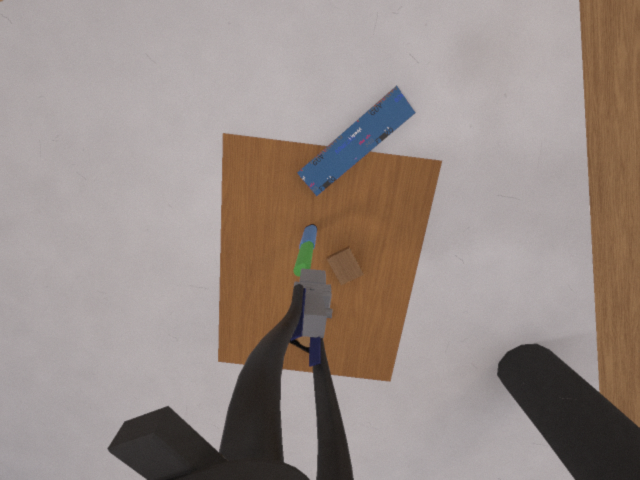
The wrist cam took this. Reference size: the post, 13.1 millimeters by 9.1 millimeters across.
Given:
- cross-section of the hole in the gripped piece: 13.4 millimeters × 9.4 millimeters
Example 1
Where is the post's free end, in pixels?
(301, 270)
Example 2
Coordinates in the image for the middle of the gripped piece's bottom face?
(312, 277)
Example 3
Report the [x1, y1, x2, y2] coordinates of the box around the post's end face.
[293, 263, 310, 276]
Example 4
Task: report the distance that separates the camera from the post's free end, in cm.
21.0 cm
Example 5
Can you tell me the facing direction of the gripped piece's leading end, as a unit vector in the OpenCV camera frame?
[0.00, -0.42, 0.91]
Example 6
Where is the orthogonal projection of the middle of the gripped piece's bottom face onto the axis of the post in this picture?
(301, 273)
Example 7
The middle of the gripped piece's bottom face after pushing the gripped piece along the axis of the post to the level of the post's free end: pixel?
(312, 274)
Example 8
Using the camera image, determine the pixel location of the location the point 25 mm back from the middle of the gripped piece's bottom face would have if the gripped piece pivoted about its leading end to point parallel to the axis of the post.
(310, 293)
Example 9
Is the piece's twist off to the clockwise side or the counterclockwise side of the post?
clockwise
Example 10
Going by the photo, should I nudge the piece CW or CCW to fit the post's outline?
Nudge it 32° CCW.
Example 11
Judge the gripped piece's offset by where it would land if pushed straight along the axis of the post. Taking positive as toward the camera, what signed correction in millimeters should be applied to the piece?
+1.9 mm
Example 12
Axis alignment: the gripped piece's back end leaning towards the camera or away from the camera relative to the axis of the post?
Away
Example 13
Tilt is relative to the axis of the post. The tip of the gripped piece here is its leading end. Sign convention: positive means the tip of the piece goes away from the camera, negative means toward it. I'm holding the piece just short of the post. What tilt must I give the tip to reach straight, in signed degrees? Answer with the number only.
8
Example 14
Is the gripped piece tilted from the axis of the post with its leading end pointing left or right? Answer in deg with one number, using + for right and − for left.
-3
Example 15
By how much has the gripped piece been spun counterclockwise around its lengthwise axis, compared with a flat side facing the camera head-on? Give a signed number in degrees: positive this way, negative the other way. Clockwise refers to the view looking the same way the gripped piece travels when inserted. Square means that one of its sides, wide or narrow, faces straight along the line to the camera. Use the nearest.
-3
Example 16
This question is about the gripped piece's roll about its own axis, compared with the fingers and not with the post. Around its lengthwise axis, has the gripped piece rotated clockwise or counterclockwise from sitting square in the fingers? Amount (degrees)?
32 degrees clockwise
